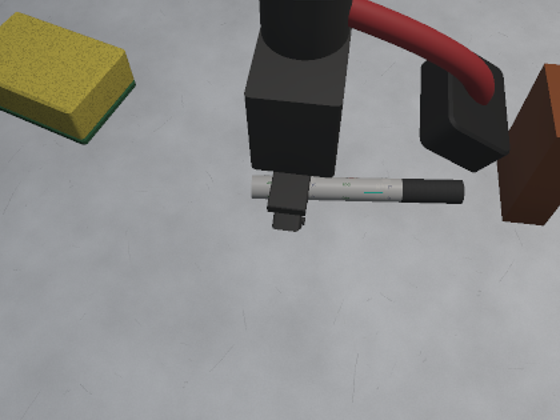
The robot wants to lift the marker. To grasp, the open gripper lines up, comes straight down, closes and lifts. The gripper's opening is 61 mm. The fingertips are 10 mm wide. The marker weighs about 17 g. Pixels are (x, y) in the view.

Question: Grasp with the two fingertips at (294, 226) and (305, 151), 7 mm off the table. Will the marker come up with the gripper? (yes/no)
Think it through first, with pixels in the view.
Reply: Way in: clear.
The fingers overlap it by 9 mm from their tips.
Width at the pads: 16 mm
Once gripped, the pads press on it about 5° from head-on.
Weight: about 17 g
Center of mass: (356, 189), 38 mm horizontally from the middle of where it's gripped
The pads can hold that.
Answer: yes
